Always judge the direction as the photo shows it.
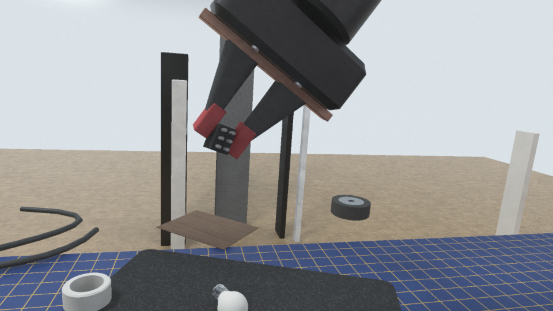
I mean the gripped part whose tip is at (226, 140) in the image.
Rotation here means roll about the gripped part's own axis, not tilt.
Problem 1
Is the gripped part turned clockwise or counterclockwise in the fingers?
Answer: Counterclockwise
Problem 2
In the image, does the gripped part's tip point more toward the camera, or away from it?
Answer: Toward
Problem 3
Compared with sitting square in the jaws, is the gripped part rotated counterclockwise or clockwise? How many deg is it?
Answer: Counterclockwise, 14°
